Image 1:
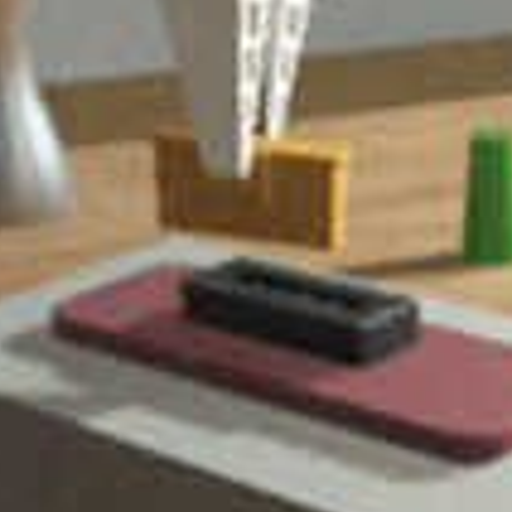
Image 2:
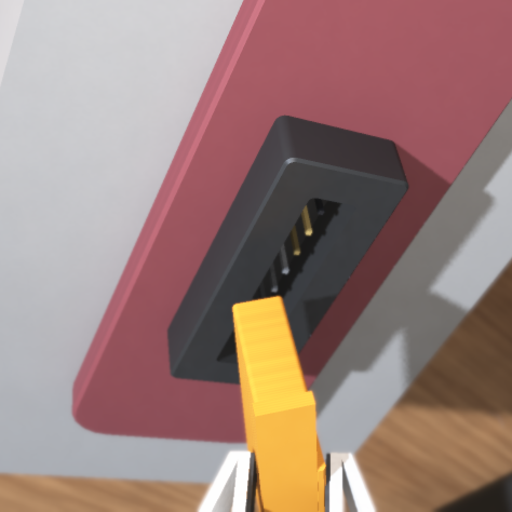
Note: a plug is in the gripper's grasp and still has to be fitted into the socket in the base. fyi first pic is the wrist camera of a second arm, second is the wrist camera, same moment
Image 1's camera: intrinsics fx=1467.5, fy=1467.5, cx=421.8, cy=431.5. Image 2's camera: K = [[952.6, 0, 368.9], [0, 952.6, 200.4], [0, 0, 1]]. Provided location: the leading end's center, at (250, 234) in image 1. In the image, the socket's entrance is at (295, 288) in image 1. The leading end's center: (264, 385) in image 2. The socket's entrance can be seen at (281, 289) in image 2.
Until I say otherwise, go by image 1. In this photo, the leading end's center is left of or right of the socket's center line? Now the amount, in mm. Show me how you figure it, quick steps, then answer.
Leading end at (250, 234), socket at (295, 288)
Gap along the axis ≈ 9.2 mm
Pushed straight in, it lands at (253, 279)
Its miss has a component of 41.2 px left
Scale that way ≈ 5.06 px/mm
Offset = 41.2 / 5.06 = 8.1 mm
So: Left, 8.1 mm

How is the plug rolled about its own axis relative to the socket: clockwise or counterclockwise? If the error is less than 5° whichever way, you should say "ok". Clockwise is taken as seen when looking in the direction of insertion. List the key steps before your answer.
Across its leading end, its midline runs from (163, 222) to (339, 246)
Matched to the socket, that would run from (184, 210) to (320, 260)
So it's rolled about 24° counterclockwise
So: Counterclockwise

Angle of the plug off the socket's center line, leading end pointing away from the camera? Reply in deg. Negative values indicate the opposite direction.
5

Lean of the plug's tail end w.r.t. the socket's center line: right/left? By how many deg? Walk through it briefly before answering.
Leading end at (250, 234)
10 mm back along its center line: (249, 186)
If it were straight, that would be at (246, 185)
The difference has a component of 3.3 px right
At about 5.17 px/mm, that's 3.3 / 5.17 = 0.6 mm
Its tail end leans asin(0.6 / 10) = 3° that way, so its leading end points left
So: Right, 3°

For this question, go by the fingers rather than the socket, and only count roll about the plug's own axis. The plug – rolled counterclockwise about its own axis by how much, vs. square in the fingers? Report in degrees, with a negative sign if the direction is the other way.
1

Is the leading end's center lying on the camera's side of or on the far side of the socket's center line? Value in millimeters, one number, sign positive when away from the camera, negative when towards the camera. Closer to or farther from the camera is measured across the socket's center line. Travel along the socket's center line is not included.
7.3

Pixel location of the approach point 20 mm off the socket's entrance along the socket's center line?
(289, 189)

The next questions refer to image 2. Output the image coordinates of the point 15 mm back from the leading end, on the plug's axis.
(284, 472)

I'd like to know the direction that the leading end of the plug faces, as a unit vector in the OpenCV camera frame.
[-0.26, -0.63, 0.73]

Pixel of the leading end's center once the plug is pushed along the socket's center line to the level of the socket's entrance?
(256, 334)
